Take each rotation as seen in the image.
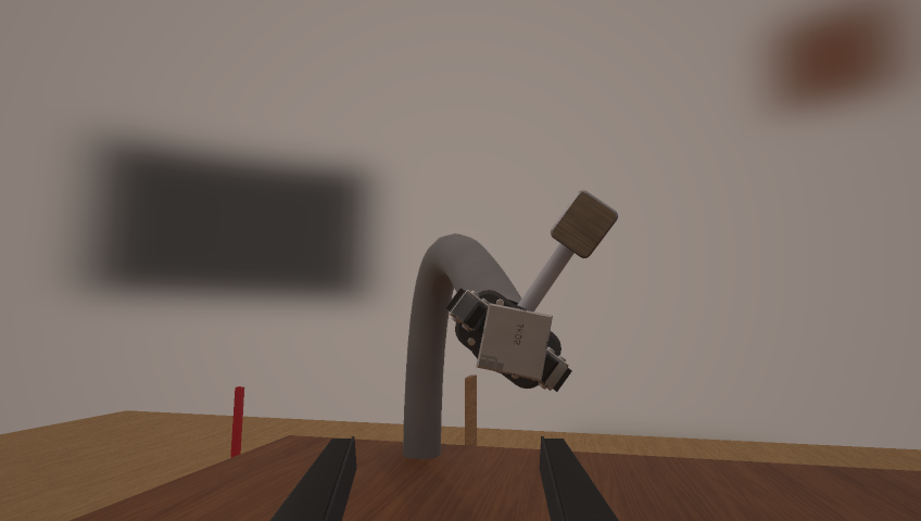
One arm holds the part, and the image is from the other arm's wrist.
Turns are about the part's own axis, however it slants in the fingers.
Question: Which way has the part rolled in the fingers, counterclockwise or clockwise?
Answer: counterclockwise
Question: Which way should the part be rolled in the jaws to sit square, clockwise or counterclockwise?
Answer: clockwise
